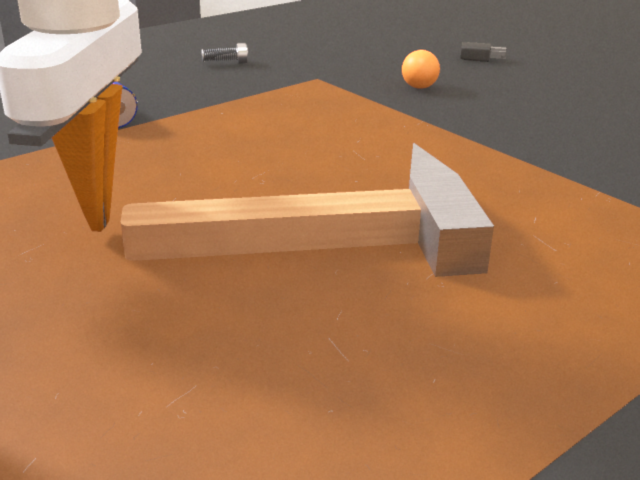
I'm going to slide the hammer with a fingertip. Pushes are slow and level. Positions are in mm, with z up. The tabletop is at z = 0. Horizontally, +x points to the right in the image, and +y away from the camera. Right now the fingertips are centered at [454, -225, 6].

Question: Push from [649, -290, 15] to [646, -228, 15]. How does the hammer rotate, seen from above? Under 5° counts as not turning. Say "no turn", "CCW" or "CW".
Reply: no turn
